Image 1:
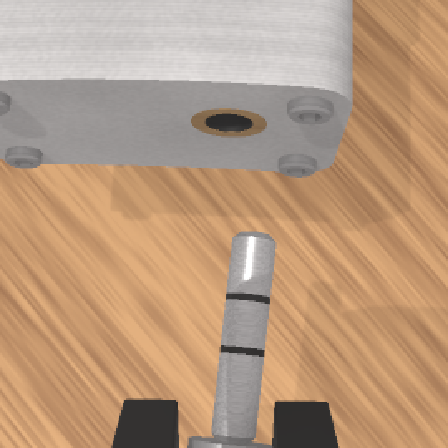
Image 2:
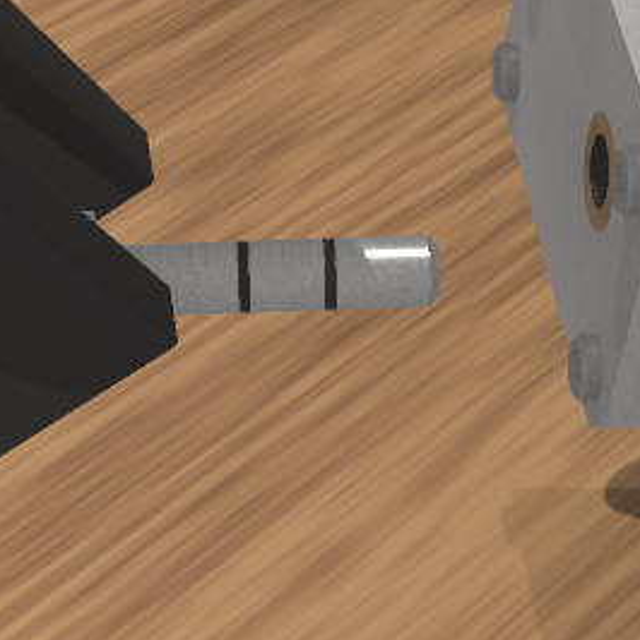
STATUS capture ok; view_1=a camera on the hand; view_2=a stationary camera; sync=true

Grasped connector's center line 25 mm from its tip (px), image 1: (236,407)
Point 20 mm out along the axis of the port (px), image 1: (221,261)
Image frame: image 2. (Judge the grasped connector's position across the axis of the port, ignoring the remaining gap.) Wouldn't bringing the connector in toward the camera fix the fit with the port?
Yes
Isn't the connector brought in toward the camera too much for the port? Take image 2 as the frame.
No
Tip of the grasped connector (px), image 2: (437,270)
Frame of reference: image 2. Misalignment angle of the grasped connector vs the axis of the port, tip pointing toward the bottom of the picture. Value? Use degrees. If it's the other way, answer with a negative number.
-2
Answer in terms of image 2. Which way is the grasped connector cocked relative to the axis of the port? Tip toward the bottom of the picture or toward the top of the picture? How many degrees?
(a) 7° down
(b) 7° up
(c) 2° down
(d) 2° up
d
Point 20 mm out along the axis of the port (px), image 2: (372,170)
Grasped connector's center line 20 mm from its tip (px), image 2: (209,278)
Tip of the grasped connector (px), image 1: (255,234)
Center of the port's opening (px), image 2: (599,171)
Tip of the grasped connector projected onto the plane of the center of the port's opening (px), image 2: (593,271)
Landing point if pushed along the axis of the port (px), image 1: (259,144)
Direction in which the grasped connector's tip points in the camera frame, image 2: [1.00, -0.03, -0.04]
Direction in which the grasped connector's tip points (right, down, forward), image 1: [0.11, -0.99, -0.08]
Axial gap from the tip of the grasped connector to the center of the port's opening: 13.9 mm
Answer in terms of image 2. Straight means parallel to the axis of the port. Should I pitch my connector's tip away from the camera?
Yes.
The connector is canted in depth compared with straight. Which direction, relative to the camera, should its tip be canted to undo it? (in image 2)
Away from the camera
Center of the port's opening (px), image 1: (229,123)
